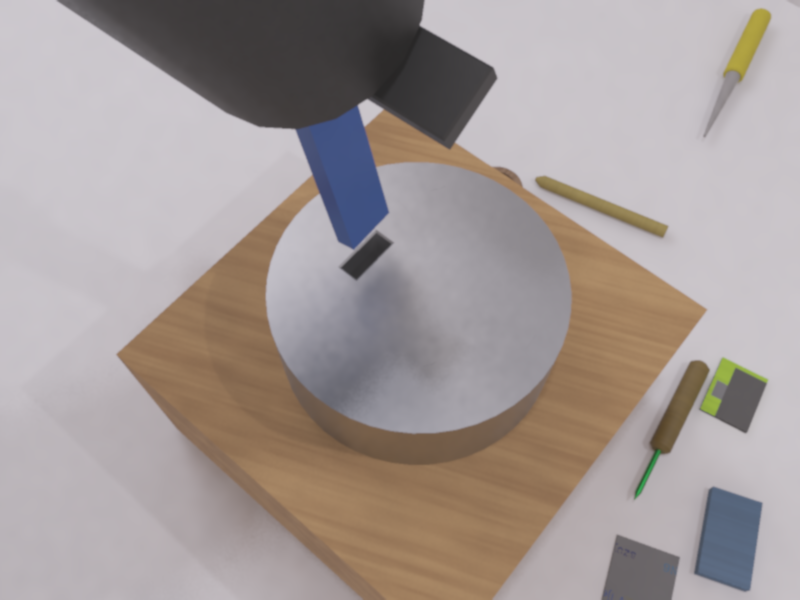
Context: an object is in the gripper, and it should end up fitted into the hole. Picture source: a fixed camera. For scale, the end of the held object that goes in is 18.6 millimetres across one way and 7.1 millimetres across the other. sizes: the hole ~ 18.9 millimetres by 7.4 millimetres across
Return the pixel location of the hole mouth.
(366, 254)
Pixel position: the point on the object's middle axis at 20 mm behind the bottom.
(350, 186)
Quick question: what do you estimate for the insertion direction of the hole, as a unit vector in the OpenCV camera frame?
[0.00, 0.45, 0.89]
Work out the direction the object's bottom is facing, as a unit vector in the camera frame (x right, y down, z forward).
[0.19, 0.59, 0.78]
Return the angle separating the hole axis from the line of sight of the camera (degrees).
30
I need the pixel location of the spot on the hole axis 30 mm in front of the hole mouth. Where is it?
(363, 207)
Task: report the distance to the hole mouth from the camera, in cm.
27.7 cm
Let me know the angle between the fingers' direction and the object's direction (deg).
30
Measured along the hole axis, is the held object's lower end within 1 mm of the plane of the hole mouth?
No
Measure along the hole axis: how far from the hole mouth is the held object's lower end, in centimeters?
1.73 cm
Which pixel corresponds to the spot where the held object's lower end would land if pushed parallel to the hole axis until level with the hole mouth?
(366, 255)
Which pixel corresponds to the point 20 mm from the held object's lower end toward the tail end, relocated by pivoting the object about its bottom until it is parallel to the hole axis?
(362, 194)
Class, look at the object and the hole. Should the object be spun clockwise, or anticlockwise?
clockwise
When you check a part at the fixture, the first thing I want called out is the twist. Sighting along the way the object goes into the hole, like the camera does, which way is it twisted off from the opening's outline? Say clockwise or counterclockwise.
counterclockwise
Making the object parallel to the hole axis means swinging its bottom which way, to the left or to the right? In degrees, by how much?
10 degrees left
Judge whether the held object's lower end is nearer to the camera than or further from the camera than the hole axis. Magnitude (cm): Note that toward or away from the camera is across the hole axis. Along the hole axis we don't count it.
0.01 cm nearer
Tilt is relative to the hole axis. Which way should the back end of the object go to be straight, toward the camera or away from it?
Toward the camera, by 11°.
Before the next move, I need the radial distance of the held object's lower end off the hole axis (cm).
0.01
